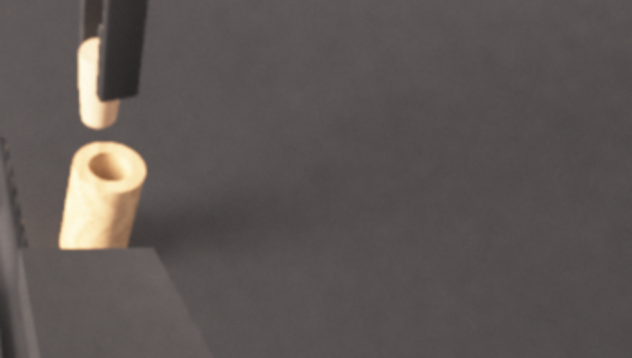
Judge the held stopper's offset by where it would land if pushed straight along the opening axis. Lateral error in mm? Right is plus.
-7.3 mm

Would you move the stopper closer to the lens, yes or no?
Yes

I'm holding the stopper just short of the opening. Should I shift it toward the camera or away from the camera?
I should shift it toward the camera.
